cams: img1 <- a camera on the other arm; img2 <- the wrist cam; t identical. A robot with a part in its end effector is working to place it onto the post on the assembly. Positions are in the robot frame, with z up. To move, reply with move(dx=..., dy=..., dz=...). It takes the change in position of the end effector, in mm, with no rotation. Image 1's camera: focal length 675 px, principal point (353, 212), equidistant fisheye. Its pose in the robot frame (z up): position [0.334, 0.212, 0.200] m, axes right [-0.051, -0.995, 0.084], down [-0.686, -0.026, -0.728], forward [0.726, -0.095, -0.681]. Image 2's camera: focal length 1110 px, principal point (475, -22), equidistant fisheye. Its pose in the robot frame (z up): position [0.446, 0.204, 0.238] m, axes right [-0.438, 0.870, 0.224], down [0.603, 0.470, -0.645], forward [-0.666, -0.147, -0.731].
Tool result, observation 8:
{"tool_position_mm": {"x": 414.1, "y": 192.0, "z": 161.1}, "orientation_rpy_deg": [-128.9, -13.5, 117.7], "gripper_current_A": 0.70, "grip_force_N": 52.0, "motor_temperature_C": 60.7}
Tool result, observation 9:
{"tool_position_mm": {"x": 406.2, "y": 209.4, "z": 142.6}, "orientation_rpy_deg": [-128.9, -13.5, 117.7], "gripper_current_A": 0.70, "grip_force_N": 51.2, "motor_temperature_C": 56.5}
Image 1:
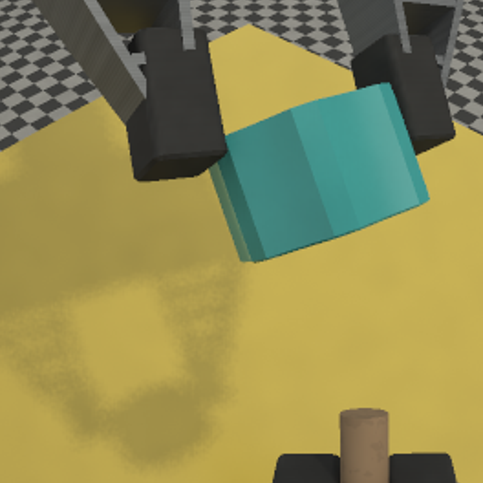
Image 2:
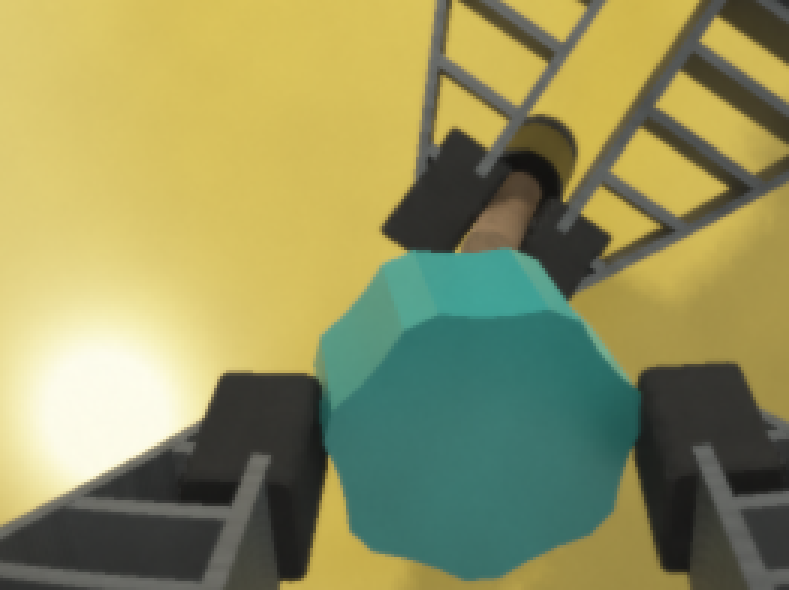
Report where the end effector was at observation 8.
{"x": 414.1, "y": 192.0, "z": 161.1}
